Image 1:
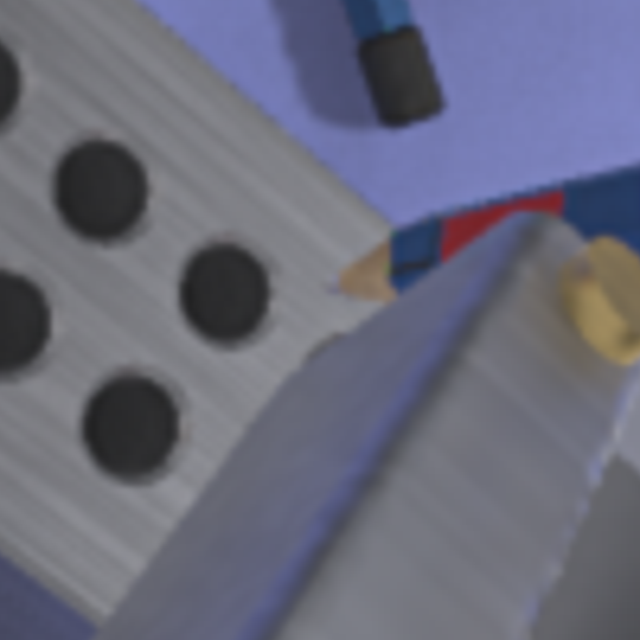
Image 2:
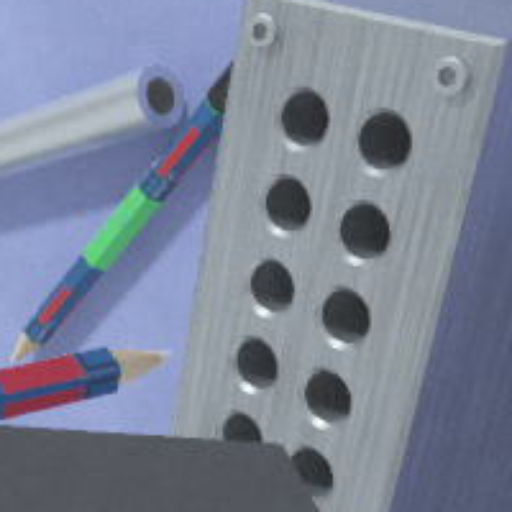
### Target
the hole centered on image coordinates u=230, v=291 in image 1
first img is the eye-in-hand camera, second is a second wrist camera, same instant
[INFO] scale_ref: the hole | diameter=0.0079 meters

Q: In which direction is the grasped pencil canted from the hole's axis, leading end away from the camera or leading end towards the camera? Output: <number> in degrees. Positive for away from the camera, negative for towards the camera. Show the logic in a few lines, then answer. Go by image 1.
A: If it were straight, the grasped pencil would be seen about 28° from end-on
It's seen about 31° from end-on
Its back end leans 31 - 28 = 3° away from the camera, so its leading end points towards the camera
Answer: -3
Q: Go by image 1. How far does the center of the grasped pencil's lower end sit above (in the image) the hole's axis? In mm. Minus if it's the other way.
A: -1.4
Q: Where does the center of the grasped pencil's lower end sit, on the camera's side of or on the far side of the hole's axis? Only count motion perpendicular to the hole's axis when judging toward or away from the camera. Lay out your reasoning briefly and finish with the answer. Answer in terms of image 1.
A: Image 1: leading end at (327, 287), hole at (230, 291)
Image 2: leading end at (172, 355), hole at (268, 287)
Let g be the gap along the axis, d the offset away from image 1's camera, and s the offset downward in image 1
s ≈ 1.4 mm
In image 1 it looks 6.5 mm out along the axis: 0.45 g + 0.89 d - 0.01 s = 6.5
In image 2 it looks 14.7 mm out along the axis: 0.64 g + 0.23 d - 0.73 s = 14.7
Solving: g = 26.8 mm, d = -6.2 mm
Answer: camera's side
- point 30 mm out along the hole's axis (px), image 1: (419, 245)
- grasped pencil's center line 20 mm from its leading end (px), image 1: (487, 252)
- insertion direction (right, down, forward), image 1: [-0.62, 0.20, 0.75]
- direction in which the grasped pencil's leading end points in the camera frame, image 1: [-0.66, 0.20, 0.72]
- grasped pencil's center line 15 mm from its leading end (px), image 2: (92, 373)
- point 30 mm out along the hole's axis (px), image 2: (129, 327)
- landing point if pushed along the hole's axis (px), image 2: (295, 317)
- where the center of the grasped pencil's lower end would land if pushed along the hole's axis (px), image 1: (164, 324)
